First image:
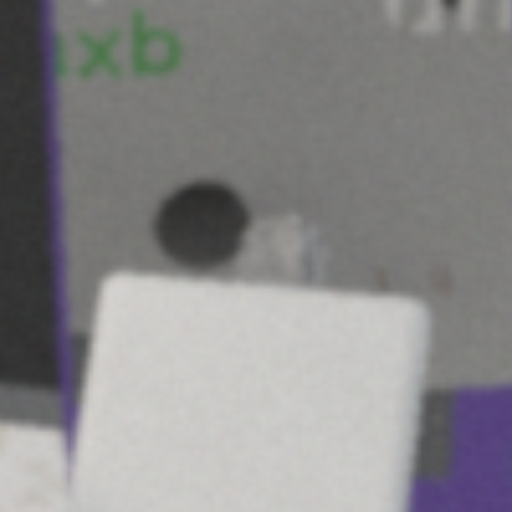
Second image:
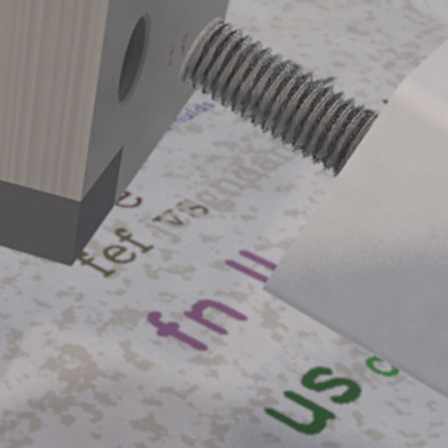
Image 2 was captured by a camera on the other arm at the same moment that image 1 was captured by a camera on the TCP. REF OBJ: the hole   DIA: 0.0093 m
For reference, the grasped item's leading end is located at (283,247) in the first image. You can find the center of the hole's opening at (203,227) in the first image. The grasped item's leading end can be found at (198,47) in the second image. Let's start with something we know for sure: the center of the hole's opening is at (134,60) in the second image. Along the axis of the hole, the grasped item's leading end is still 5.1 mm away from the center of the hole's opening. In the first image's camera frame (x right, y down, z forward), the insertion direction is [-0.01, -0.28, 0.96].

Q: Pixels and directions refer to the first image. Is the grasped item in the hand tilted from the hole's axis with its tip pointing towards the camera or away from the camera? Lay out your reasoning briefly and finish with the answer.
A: Tip at (283,247)
30 mm back along its center line: (249,478)
If it were straight, that would be at (319,399)
The difference has a component of 74.3 px away from the camera
At about 10.71 px/mm, that's 74.3 / 10.71 = 6.9 mm
Its rear end leans asin(6.9 / 30) = 13° that way, so its tip points towards the camera
=> towards

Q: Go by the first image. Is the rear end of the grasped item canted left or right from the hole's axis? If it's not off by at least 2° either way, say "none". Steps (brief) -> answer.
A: Tip at (283,247)
30 mm back along its center line: (249,478)
If it were straight, that would be at (319,399)
The difference has a component of 83.3 px left
At about 12.49 px/mm, that's 83.3 / 12.49 = 6.7 mm
Its rear end leans asin(6.7 / 30) = 13° that way, so its tip points right
=> left
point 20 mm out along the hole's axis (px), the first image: (216,319)
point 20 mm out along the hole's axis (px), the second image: (324,103)
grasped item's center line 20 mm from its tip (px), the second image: (356,145)
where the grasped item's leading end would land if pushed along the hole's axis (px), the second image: (154,38)
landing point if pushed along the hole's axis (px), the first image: (278,226)

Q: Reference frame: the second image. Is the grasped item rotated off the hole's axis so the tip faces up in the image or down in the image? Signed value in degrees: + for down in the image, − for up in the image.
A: -18

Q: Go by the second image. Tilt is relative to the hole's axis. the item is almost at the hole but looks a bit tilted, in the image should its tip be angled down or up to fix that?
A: its tip should be angled down.
